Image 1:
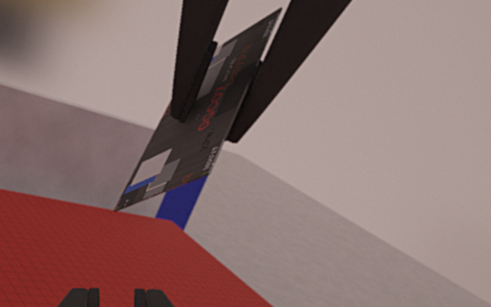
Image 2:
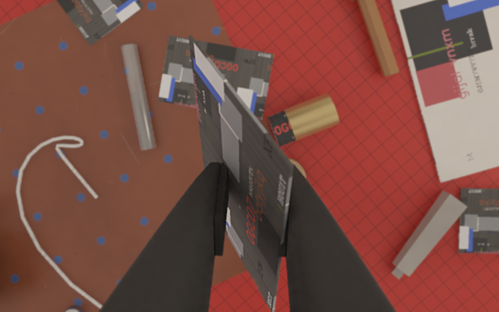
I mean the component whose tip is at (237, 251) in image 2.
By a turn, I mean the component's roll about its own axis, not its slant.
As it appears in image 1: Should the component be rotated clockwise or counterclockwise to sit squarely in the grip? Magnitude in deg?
counterclockwise, 30 degrees
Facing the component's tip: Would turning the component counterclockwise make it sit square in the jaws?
yes
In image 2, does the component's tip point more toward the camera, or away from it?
away
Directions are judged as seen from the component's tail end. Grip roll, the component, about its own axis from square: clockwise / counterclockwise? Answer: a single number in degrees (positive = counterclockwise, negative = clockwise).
30
